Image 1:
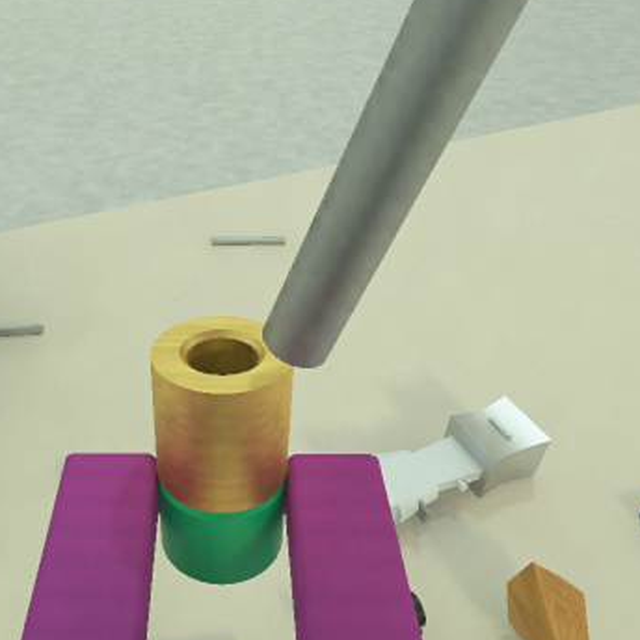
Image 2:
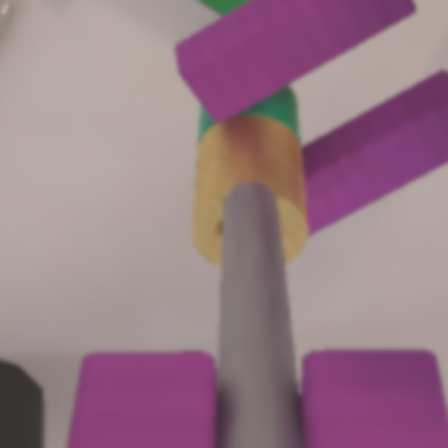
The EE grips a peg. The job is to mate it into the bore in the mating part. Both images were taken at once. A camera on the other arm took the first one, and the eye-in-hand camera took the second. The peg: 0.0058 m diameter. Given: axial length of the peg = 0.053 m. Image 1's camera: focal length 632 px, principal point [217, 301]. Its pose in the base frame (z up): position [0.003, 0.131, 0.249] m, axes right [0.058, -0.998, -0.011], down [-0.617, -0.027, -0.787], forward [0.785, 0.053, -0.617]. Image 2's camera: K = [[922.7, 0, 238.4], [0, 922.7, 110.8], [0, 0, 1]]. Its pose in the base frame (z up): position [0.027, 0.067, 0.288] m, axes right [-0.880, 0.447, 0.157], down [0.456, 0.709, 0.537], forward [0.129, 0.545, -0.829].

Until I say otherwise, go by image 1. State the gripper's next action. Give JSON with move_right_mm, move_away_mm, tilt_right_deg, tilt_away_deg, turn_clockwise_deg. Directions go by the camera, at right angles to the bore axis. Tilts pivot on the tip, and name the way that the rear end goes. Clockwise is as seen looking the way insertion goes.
{"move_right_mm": -6.2, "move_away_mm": 3.1, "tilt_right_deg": -18, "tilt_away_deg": 9, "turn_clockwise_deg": 0}

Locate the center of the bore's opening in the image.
[222, 350]

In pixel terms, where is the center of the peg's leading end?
[293, 345]

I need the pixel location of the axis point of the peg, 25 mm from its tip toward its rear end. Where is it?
[443, 51]

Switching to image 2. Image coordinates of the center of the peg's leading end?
[250, 206]

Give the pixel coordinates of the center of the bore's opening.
[249, 234]

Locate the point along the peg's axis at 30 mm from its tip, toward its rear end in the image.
[257, 369]

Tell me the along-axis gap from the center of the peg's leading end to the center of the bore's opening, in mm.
3 mm

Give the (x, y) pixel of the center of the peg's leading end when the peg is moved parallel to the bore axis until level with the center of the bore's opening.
[250, 188]

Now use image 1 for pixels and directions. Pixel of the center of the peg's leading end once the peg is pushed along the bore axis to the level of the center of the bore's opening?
[292, 372]
